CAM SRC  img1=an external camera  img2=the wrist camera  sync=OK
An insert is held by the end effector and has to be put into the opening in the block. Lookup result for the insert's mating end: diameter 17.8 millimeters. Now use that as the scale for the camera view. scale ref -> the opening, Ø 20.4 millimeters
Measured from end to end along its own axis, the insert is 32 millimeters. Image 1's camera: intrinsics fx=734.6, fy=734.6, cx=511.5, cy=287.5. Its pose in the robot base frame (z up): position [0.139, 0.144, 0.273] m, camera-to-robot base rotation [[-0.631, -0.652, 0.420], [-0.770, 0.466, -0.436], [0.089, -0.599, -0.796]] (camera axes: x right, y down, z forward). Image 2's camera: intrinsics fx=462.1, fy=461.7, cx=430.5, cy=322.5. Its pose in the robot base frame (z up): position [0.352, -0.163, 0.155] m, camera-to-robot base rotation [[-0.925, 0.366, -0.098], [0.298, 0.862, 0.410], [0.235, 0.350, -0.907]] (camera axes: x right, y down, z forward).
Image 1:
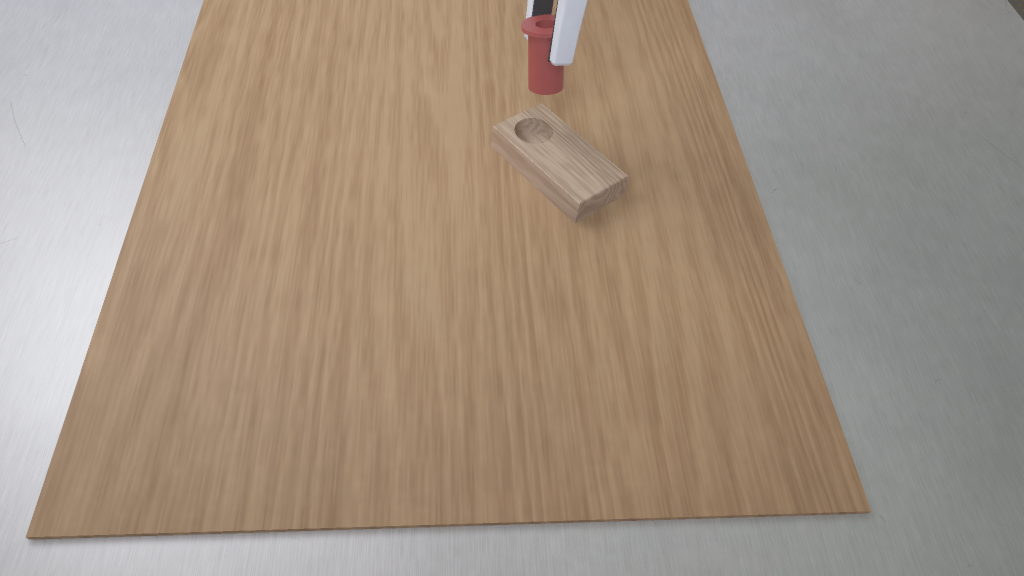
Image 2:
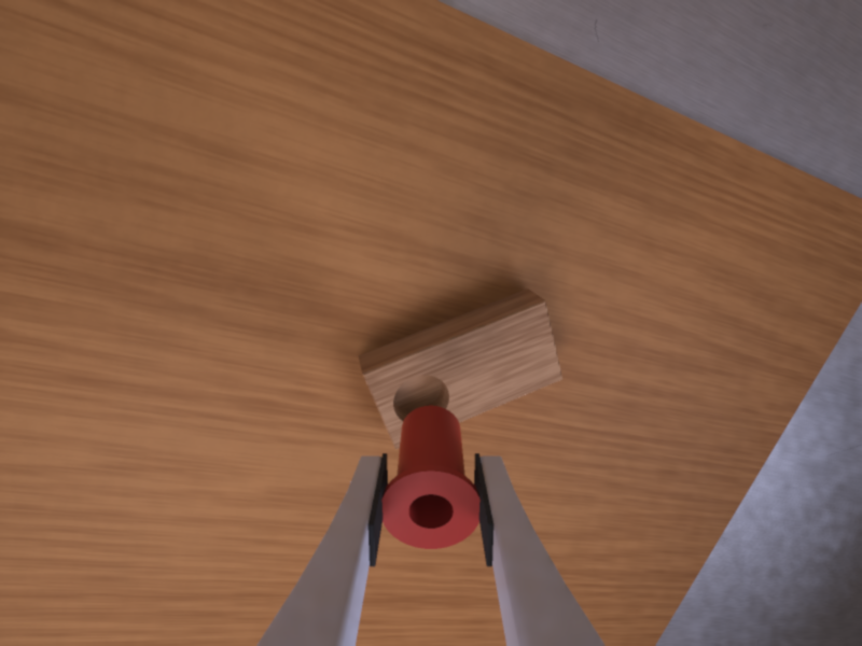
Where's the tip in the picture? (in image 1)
[545, 86]
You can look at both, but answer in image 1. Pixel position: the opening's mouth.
[533, 130]
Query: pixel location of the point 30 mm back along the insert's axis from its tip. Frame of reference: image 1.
[546, 28]
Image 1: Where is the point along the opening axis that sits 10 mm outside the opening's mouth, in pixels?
[535, 115]
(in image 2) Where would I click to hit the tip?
[431, 430]
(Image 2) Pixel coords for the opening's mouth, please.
[421, 400]
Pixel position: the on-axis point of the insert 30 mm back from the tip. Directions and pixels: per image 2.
[431, 505]
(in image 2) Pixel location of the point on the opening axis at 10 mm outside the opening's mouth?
[428, 415]
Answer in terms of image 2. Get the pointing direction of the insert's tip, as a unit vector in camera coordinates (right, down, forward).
[0.00, -0.38, 0.92]
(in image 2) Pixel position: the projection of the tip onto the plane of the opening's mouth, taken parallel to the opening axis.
[414, 390]
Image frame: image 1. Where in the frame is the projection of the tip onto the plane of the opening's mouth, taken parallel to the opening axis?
[539, 125]
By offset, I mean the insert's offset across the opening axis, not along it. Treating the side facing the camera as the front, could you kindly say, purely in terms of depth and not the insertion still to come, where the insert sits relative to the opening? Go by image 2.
In front of it
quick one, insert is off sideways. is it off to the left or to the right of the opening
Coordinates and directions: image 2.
to the left
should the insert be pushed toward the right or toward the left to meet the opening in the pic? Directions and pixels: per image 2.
toward the right
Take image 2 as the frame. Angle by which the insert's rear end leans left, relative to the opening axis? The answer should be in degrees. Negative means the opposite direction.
13
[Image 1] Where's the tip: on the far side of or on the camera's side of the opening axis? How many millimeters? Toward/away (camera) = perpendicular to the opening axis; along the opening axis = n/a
Far side, 4.6 mm
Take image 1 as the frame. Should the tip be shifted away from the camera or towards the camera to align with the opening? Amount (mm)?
Towards, 4.6 mm
